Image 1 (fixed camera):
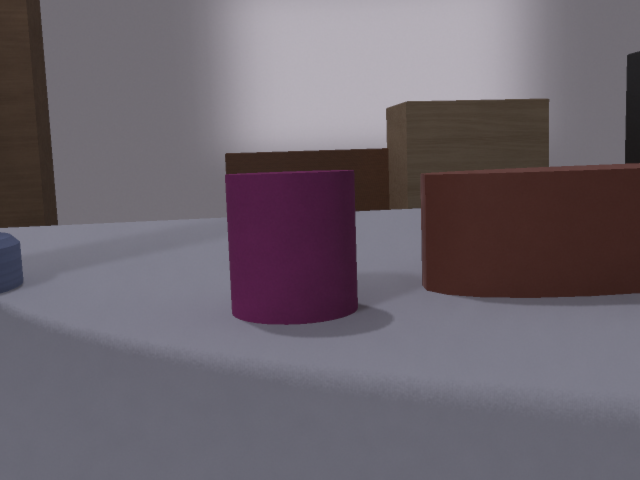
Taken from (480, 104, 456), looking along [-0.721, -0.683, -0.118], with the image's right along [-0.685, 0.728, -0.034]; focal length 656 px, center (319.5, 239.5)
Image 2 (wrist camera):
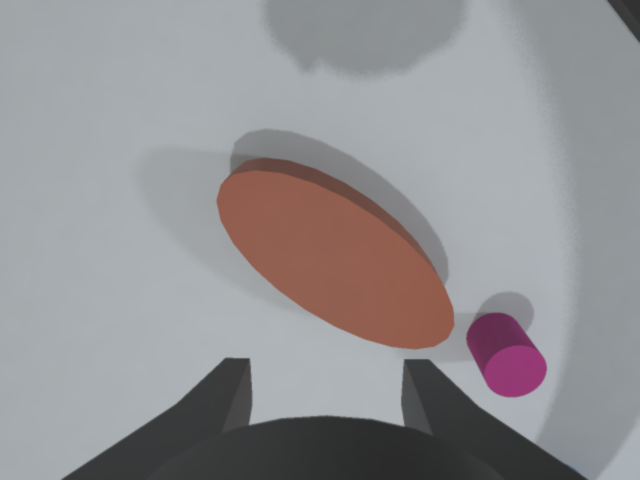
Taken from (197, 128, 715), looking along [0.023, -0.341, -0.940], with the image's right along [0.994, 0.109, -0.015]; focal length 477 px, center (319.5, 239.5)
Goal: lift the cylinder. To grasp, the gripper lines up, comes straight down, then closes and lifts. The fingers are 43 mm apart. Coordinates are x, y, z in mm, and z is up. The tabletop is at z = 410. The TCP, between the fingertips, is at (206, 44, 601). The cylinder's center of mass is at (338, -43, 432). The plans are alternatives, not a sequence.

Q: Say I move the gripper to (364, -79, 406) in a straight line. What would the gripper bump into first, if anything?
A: The cylinder

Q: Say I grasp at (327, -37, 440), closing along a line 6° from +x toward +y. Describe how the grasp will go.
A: A finger hits the cylinder on the way in.

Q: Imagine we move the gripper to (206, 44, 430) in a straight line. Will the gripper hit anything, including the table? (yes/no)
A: yes
